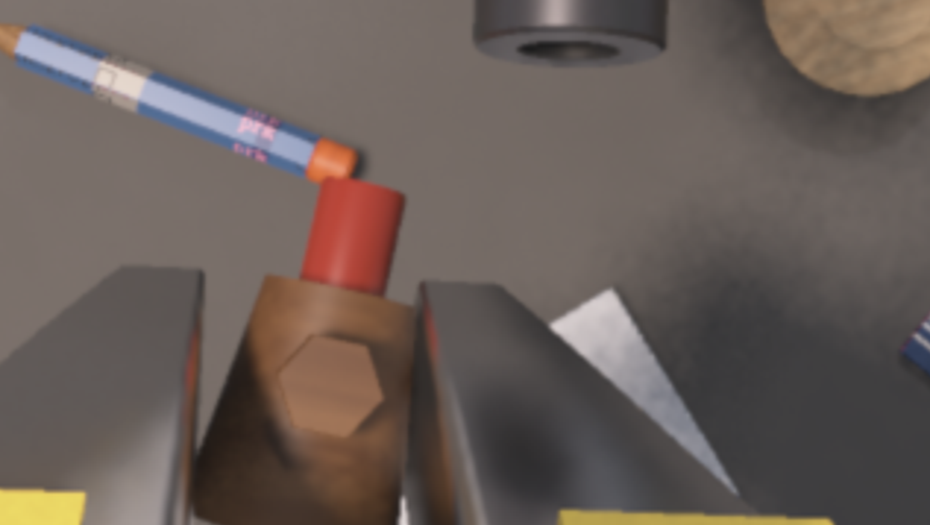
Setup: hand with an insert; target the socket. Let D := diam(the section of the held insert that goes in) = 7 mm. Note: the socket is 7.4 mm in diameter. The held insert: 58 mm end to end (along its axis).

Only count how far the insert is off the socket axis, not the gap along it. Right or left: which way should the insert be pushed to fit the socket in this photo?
It should be pushed to the right.

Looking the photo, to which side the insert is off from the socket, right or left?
Left

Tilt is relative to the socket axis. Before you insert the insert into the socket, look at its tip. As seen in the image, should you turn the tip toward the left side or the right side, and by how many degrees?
The left side, 10 degrees

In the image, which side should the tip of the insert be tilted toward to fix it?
Left

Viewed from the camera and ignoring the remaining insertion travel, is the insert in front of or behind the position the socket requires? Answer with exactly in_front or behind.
behind

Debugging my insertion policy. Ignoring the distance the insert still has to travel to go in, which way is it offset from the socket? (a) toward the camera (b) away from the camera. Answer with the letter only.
b

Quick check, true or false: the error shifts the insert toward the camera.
False
